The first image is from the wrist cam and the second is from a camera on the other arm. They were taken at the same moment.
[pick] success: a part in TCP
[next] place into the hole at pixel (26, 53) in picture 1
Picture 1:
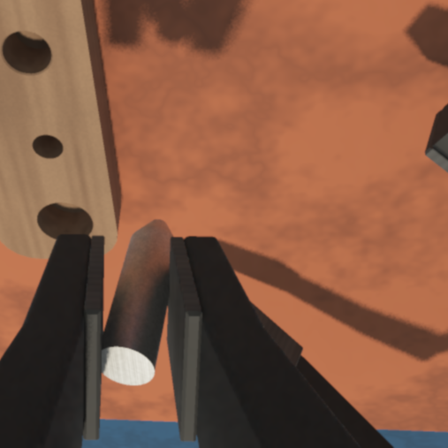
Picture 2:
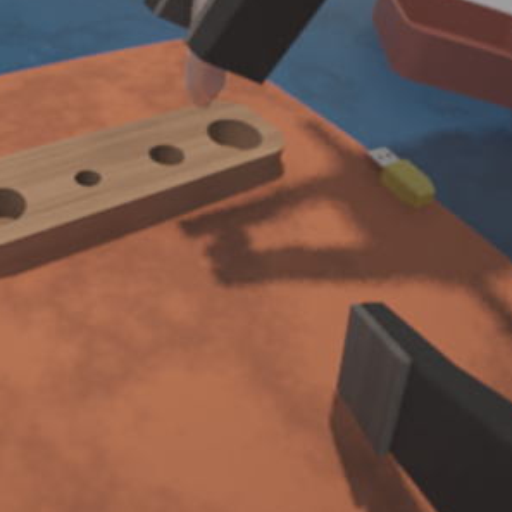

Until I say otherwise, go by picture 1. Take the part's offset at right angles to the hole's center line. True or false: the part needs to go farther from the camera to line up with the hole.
False
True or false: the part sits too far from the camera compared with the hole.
True
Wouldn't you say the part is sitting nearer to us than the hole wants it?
No
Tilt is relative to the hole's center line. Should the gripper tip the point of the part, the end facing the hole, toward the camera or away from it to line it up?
Toward the camera
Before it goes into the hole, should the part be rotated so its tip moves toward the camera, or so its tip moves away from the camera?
It should be rotated so its tip moves toward the camera.
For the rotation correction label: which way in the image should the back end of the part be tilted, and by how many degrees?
Right, 8°
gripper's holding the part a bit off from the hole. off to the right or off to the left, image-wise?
to the right
